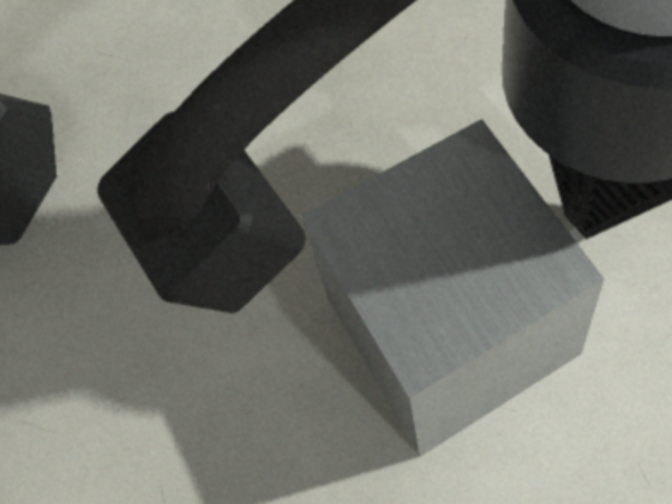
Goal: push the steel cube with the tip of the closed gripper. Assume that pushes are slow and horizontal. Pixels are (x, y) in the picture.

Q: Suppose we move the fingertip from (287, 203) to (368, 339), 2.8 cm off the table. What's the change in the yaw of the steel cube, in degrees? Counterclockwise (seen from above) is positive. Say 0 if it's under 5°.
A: 46
